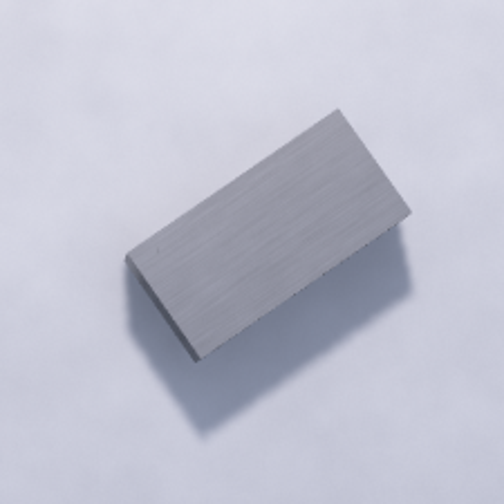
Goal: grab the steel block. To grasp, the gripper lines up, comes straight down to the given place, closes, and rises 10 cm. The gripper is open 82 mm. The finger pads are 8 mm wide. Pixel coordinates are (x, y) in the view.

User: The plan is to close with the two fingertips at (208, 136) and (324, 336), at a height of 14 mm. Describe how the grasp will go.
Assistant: It's held firmly, and lifts cleanly.
